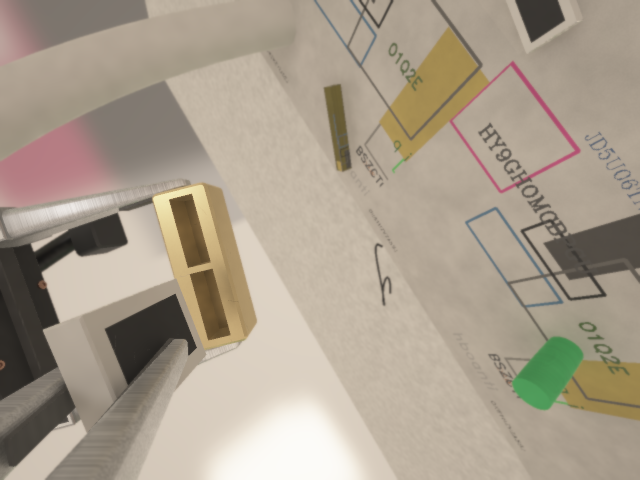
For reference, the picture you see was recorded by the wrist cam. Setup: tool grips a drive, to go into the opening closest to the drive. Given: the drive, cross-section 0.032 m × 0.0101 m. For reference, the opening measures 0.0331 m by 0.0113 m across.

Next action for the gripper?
Turn the drive 6 degrees clockwise, as seen from its rear end. Shift the drive 1.9 mm right and 1.2 mm toward the bottom of the picture. Then guide it straight in.
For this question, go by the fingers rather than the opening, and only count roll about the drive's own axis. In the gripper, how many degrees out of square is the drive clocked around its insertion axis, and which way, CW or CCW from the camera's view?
21° CCW
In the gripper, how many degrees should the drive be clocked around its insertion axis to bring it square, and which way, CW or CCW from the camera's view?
21° CW
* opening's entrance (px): [210, 304]
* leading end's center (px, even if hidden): [180, 320]
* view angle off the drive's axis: 31 degrees
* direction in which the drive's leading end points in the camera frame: [0.01, -0.07, 1.00]
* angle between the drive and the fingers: 8 degrees
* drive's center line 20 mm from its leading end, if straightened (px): [150, 341]
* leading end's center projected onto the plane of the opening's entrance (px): [206, 302]
